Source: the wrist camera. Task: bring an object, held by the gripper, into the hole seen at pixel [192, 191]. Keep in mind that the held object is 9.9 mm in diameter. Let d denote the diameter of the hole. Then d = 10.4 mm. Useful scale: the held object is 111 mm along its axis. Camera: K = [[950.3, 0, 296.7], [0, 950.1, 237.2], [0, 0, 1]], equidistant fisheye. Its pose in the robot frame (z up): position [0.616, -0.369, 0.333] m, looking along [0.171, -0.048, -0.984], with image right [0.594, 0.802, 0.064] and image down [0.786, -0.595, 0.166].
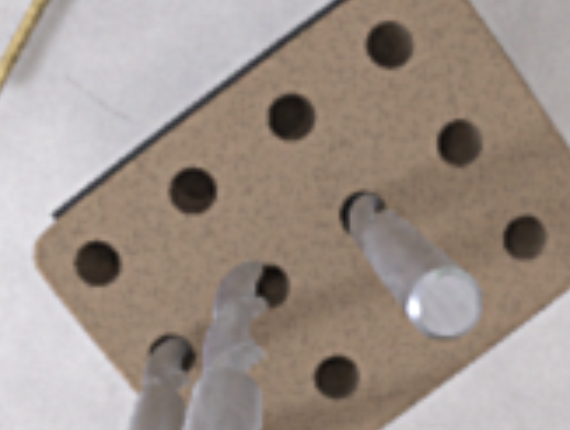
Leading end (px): (244, 278)
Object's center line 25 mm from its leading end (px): (238, 317)
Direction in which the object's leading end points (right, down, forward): [-0.01, -0.23, 0.97]
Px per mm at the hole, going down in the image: 4.7

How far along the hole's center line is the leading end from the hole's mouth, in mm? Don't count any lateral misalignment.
Hard to tell from nearly end-on: probably 3 to 24 mm. A look from the side would settle it.
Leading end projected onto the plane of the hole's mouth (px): (243, 265)
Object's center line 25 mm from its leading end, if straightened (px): (245, 308)

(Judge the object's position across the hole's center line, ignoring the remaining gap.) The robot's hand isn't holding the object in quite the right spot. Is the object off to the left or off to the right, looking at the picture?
It's off to the right.

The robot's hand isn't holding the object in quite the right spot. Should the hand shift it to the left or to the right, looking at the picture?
It should shift it to the left.

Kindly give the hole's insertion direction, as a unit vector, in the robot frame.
[0.00, 0.00, -1.00]

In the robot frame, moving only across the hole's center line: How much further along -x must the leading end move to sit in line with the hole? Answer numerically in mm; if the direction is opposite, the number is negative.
19

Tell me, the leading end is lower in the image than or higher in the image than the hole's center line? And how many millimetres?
16 mm lower

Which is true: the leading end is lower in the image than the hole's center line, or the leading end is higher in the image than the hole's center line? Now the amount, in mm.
16 mm lower

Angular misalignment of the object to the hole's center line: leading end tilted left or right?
Right

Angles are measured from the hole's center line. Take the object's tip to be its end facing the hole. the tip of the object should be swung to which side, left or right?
left

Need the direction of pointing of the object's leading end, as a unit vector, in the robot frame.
[-0.03, 0.08, -1.00]

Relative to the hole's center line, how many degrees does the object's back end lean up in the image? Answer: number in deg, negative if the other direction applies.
-3.9

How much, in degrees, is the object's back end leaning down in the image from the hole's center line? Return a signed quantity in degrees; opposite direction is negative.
3.9
